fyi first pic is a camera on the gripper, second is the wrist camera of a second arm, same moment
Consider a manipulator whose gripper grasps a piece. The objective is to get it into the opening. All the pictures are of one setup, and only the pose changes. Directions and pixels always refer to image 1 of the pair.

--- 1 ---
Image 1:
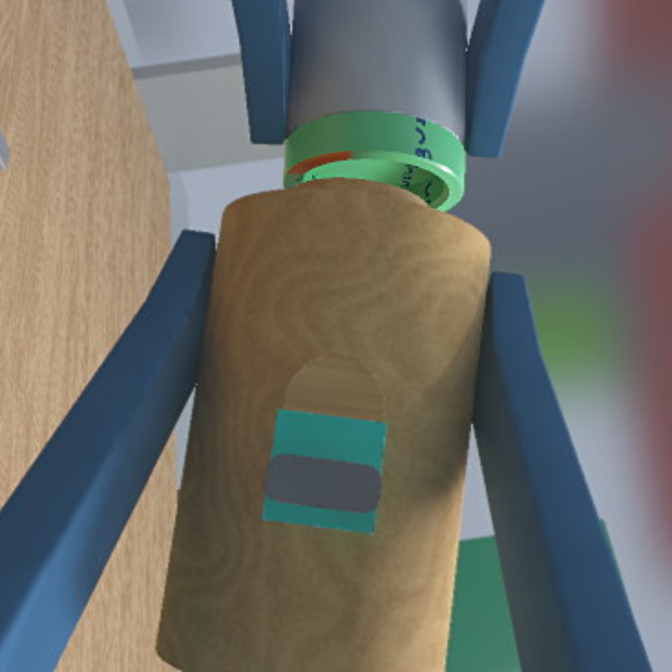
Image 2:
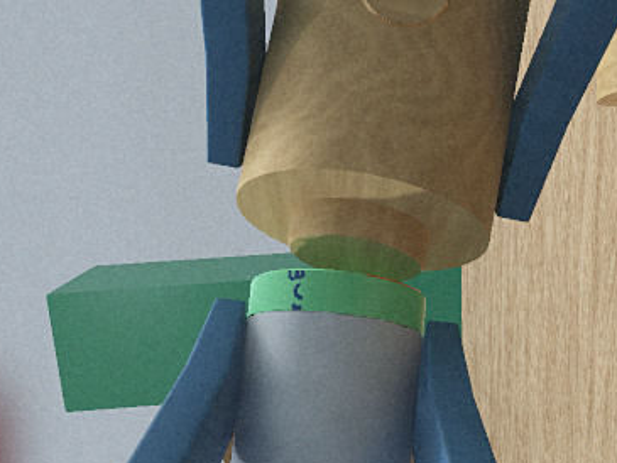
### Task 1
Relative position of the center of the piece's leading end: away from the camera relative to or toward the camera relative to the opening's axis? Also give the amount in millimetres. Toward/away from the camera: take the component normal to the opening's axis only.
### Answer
Toward, 6.0 mm

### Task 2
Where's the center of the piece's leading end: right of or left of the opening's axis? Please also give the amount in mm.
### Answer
Left, 2.1 mm

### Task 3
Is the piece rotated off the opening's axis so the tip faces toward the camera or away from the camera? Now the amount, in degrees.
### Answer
Toward, 2°
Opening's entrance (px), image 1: (372, 192)

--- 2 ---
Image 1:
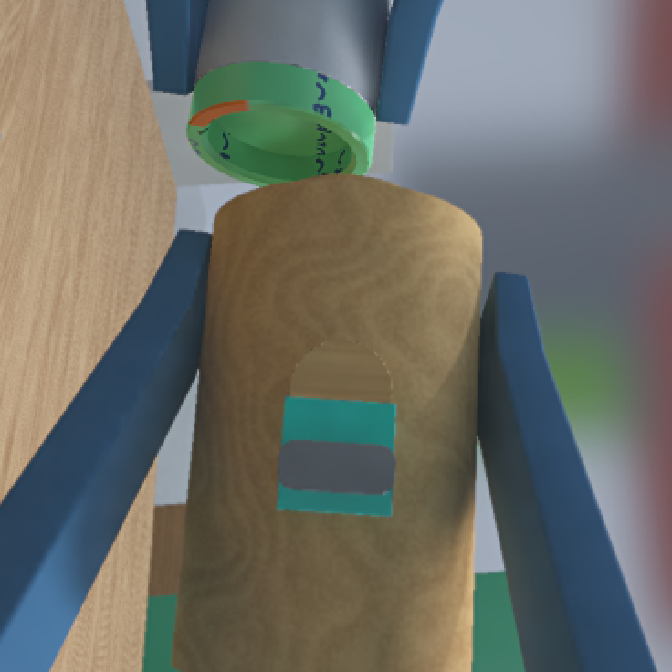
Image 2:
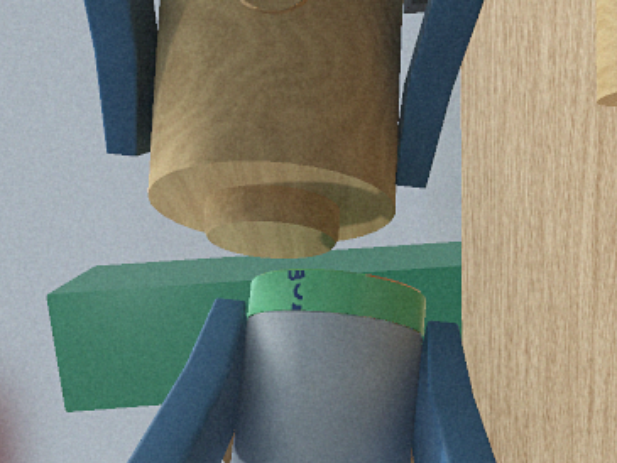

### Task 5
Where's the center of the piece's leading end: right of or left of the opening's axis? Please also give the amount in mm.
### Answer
Right, 13.6 mm
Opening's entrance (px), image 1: (278, 152)
